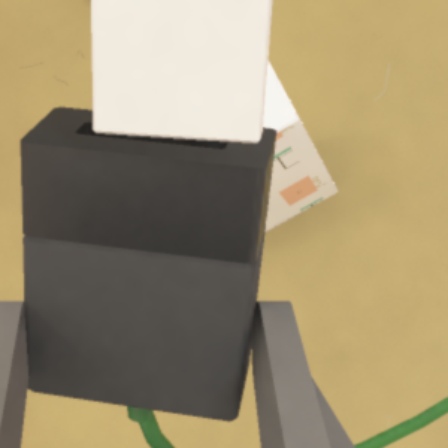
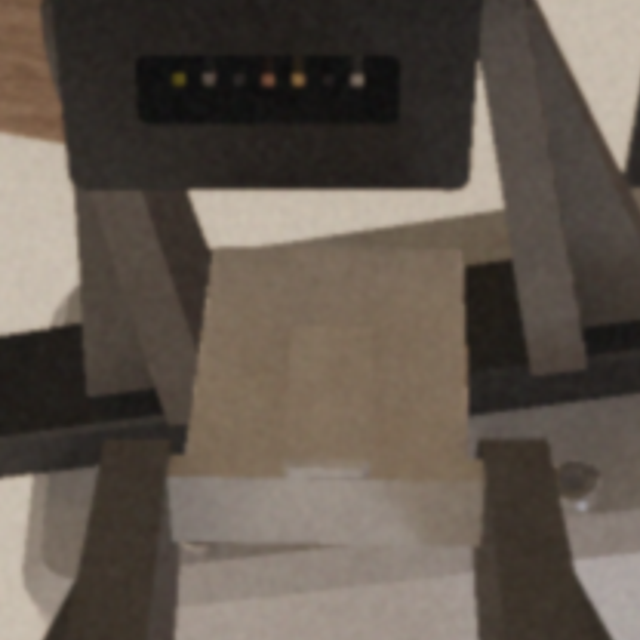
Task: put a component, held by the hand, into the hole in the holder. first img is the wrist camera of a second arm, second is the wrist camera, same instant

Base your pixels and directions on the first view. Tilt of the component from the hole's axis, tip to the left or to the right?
Right

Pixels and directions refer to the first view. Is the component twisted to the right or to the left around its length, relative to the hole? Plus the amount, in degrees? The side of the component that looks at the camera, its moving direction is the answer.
Right, 1°

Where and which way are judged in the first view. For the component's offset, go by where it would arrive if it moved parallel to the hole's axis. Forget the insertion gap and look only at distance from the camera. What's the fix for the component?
Move it away from the camera.

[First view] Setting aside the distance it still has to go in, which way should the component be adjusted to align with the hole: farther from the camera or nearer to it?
Farther

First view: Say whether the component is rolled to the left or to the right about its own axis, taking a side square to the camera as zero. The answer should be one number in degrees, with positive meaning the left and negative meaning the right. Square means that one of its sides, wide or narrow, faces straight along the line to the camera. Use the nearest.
9
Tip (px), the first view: (178, 132)
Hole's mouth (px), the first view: (152, 135)
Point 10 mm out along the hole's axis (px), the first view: (157, 46)
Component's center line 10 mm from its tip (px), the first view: (181, 30)
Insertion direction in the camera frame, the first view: [-0.04, 0.86, 0.52]
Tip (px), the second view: (337, 273)
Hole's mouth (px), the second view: (268, 90)
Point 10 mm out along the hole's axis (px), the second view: (265, 167)
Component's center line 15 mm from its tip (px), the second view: (330, 404)
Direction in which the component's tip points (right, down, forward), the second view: [0.04, -0.67, 0.74]
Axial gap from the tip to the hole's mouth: 4.2 mm
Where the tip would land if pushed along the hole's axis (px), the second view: (337, 240)
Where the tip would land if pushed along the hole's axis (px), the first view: (175, 171)
